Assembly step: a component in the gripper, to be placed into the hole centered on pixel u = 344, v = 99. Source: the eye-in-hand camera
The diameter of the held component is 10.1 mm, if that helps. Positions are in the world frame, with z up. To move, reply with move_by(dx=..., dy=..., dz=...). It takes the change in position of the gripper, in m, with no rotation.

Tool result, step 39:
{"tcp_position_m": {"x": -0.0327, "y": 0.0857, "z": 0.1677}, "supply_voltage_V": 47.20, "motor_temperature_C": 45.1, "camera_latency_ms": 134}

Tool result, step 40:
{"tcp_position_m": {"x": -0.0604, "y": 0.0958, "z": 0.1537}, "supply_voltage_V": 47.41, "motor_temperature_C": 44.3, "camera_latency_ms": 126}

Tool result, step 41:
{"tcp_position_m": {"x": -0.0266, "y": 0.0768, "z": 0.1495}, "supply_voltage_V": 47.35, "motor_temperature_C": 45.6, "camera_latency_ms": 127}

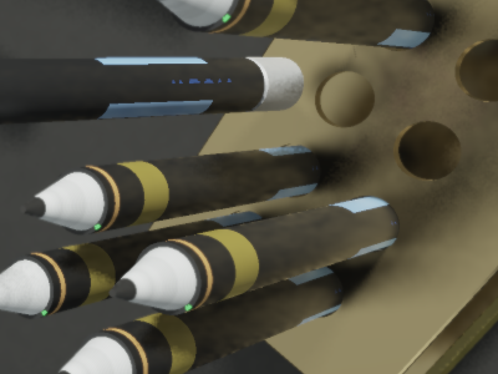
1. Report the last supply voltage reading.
47.35 V
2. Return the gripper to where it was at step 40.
move_by(dx=-0.0338, dy=0.0190, dz=0.0042)
